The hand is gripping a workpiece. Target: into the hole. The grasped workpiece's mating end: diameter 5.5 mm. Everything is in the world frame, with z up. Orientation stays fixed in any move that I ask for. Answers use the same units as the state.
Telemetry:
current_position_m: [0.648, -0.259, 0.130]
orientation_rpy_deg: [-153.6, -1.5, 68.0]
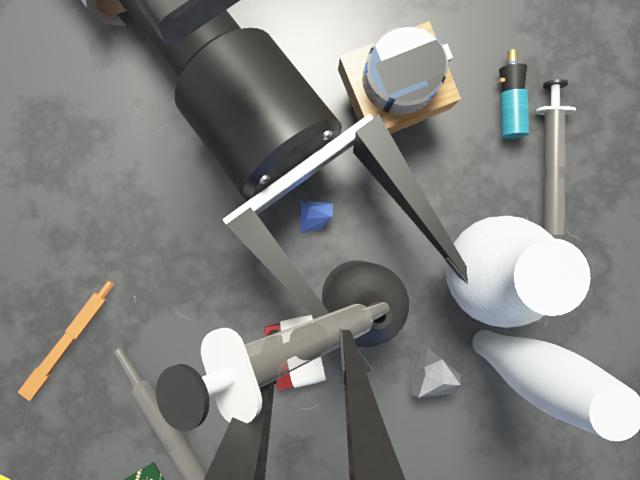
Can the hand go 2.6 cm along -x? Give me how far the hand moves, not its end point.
[-0.026, 0.000, 0.000]
